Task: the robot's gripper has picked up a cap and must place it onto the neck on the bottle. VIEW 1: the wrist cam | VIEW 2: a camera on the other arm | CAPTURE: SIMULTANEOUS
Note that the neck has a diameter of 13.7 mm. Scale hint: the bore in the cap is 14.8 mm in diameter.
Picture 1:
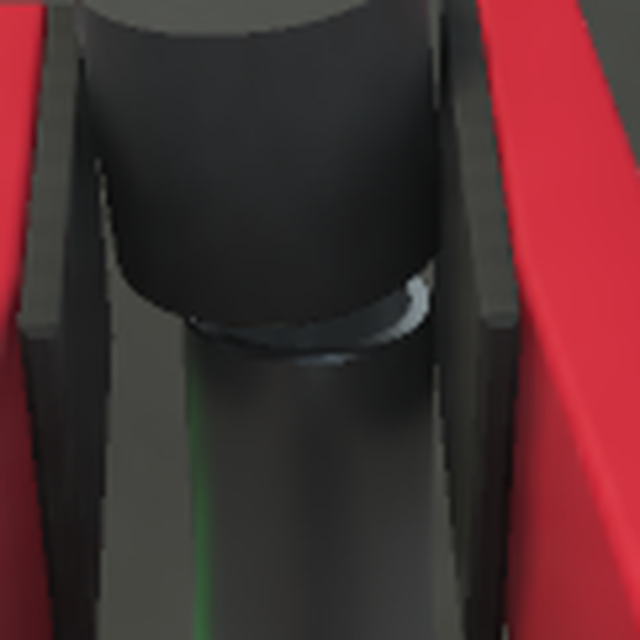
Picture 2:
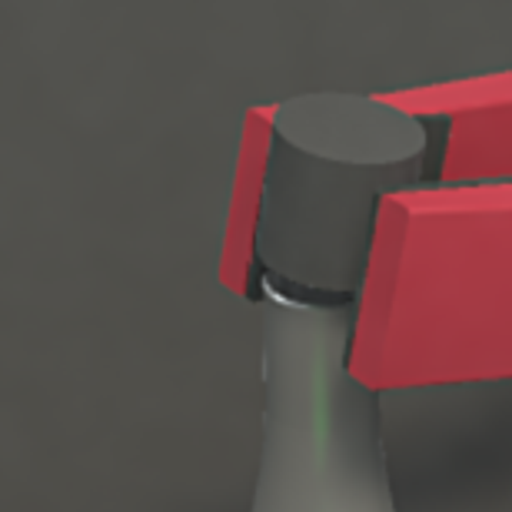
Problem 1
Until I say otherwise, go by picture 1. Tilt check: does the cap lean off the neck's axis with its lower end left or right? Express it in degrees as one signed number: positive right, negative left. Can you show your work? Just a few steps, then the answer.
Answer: Lower end at [281, 239]
10 mm back along its center line: [260, 71]
If it were straight, that would be at [277, 62]
The difference has a component of 16.6 px left
At about 19.68 px/mm, that's 16.6 / 19.68 = 0.8 mm
Its back end leans asin(0.8 / 10) = 5° that way, so its lower end points right
Answer: 5

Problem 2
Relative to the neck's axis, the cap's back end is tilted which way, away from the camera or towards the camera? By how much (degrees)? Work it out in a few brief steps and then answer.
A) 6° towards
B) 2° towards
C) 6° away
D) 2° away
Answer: If it were straight, the cap would be seen about 65° from end-on
It's seen about 59° from end-on
Its back end leans 65 - 59 = 6° towards the camera, so its lower end points away from the camera
Answer: A

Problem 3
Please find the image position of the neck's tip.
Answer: [307, 299]

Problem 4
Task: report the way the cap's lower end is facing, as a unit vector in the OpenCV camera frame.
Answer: [0.08, 0.81, 0.58]

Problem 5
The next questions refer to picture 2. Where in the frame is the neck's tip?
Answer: [322, 278]

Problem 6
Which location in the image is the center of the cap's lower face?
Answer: [330, 255]

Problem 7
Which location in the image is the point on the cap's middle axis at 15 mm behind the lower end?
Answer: [347, 139]

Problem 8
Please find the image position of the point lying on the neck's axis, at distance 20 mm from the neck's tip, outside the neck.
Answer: [321, 123]

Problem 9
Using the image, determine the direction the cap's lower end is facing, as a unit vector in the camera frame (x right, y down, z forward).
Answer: [-0.16, 0.86, 0.48]

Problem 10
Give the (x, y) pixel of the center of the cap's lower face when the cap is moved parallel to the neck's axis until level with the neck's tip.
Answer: [330, 282]

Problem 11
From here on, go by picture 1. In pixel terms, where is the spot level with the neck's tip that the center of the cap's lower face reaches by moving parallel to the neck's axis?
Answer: [283, 301]

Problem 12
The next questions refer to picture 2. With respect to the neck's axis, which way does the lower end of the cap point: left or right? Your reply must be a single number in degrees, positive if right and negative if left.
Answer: -8

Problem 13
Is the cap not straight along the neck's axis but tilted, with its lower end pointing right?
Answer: No
